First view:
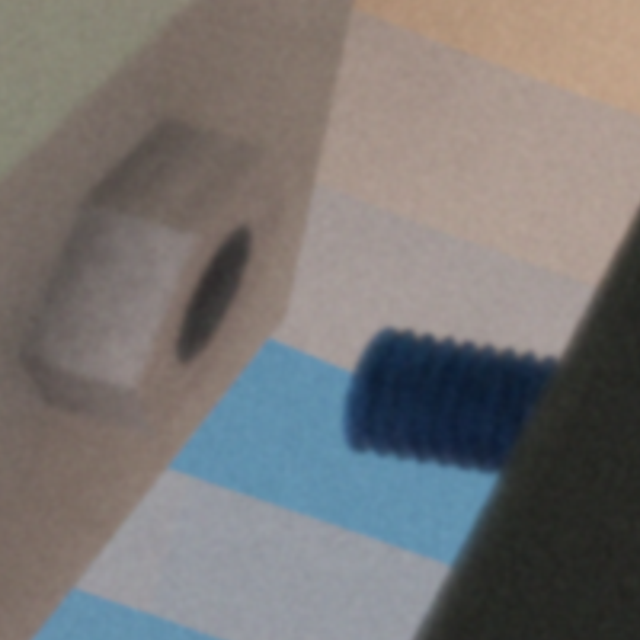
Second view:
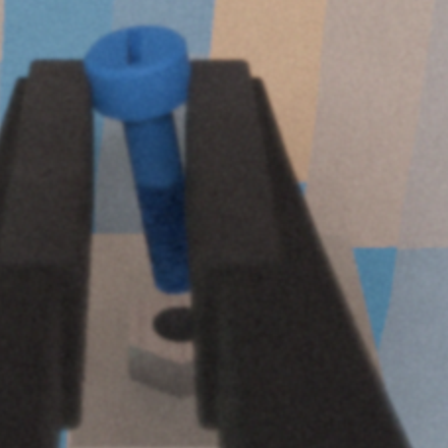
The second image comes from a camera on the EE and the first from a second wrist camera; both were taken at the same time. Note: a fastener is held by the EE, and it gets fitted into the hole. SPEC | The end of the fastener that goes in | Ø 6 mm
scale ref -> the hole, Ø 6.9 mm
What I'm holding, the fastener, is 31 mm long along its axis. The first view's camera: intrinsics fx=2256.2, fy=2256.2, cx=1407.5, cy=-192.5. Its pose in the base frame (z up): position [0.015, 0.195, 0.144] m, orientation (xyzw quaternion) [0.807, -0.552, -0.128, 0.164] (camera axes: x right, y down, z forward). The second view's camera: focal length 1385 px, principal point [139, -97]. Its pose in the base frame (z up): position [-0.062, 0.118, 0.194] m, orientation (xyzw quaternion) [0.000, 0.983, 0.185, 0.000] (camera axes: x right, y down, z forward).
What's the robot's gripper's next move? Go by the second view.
Swing the fastener's back end 10° right, pivoting on its leading end. Shift the fastener 3.3 mm away from the camera. Then guide it straight in.
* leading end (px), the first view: [368, 387]
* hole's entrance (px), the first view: [214, 293]
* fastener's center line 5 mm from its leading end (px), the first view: [474, 406]
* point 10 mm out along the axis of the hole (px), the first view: [420, 357]
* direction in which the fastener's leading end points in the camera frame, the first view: [-0.98, -0.19, -0.05]
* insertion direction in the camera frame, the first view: [-0.93, -0.34, -0.12]
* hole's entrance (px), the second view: [180, 324]
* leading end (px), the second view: [178, 280]
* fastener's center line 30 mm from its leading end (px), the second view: [135, 55]
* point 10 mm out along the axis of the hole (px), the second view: [181, 255]
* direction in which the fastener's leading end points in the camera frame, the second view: [0.17, 0.92, 0.36]
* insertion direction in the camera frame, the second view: [0.00, 0.93, 0.36]
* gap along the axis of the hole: 8.8 mm
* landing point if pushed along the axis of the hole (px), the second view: [178, 341]
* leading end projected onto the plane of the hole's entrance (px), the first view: [180, 330]

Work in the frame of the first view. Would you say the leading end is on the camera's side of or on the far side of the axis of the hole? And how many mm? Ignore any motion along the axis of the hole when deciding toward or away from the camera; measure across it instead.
camera's side, 2.6 mm

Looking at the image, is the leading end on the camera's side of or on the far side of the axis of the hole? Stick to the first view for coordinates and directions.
camera's side
